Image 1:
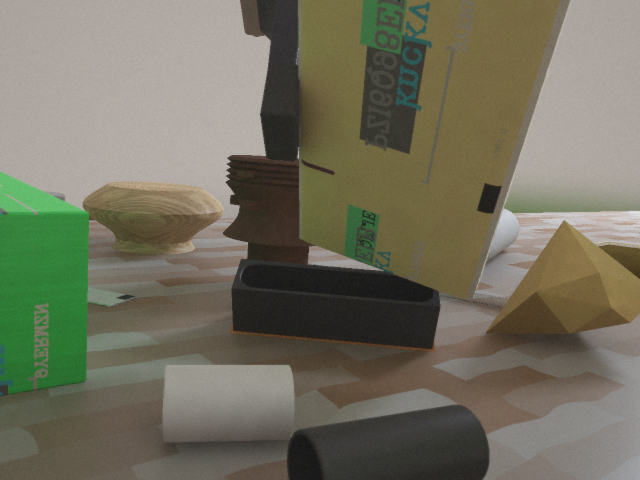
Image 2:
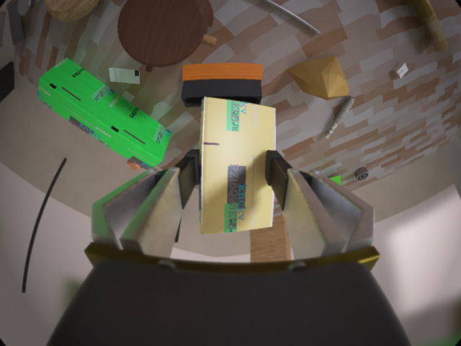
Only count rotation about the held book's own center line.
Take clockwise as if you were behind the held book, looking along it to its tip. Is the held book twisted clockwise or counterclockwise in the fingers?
Clockwise
